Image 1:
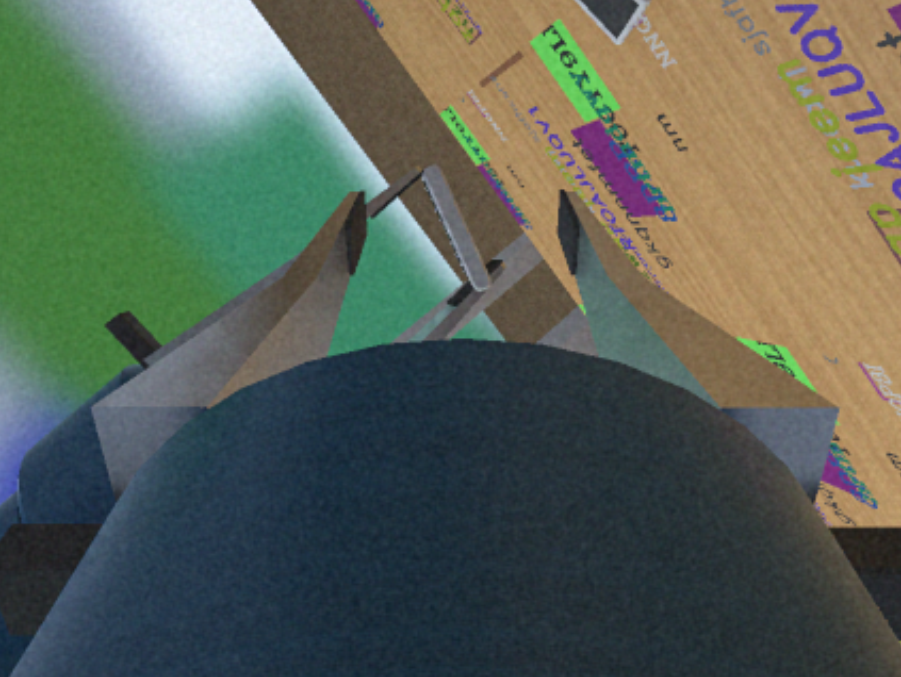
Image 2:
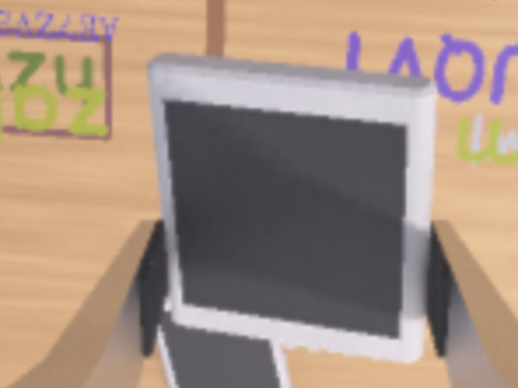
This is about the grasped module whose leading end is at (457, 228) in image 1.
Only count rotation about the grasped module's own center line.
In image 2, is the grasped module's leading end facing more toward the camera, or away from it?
toward
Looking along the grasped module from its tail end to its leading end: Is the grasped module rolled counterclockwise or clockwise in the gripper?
counterclockwise
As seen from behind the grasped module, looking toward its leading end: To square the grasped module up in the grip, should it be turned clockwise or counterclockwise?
clockwise
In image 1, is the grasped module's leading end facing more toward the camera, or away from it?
toward
